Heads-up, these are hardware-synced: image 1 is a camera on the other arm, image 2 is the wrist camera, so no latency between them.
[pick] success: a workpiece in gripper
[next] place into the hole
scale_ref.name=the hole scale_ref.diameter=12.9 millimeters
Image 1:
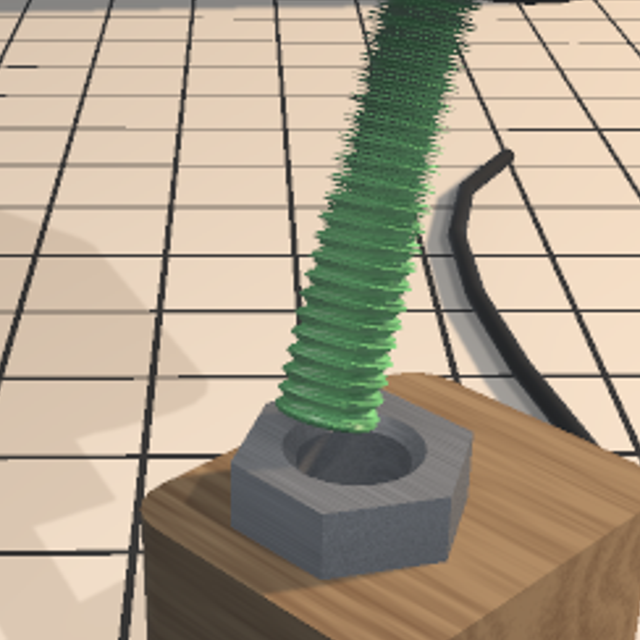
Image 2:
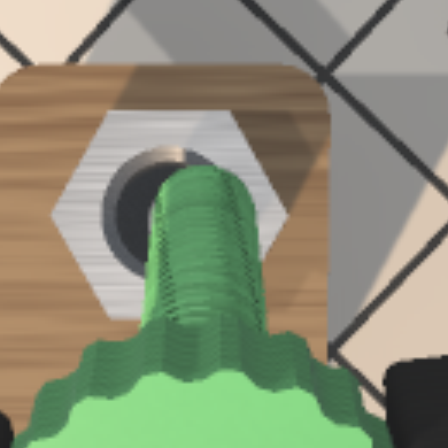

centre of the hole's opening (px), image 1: [354, 447]
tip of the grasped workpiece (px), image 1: [324, 417]
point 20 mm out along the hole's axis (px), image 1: [360, 280]
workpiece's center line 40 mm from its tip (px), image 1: [413, 53]
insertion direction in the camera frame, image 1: [-0.01, 0.85, 0.52]
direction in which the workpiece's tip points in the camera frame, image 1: [-0.23, 0.94, 0.25]
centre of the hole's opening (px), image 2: [168, 215]
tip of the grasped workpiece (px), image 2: [204, 212]
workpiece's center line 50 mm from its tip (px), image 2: [203, 408]
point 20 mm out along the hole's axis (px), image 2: [154, 210]
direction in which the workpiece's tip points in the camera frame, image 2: [0.00, -0.45, 0.89]
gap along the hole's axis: 2.0 mm
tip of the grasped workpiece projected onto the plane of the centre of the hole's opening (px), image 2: [205, 212]
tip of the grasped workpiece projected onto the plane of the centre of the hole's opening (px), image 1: [324, 433]

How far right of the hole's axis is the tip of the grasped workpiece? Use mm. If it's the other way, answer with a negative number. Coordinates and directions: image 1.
-3.4

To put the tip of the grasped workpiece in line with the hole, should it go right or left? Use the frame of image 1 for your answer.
right

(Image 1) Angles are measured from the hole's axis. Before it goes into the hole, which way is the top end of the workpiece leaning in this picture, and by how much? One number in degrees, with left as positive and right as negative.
-12°

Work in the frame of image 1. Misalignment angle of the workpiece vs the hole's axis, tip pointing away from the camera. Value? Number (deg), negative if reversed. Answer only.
-17

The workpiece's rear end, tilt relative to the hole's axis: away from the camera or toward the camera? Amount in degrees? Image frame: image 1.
away, 17°

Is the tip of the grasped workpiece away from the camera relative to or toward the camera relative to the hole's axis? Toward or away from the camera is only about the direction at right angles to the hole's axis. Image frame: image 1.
away

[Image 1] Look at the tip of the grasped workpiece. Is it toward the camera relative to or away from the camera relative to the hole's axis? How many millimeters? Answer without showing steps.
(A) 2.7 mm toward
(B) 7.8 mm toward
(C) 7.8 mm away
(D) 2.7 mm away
D

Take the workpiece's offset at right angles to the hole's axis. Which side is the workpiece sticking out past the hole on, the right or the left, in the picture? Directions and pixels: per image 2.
right

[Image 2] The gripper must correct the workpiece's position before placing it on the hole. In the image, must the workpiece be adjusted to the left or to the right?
To the left
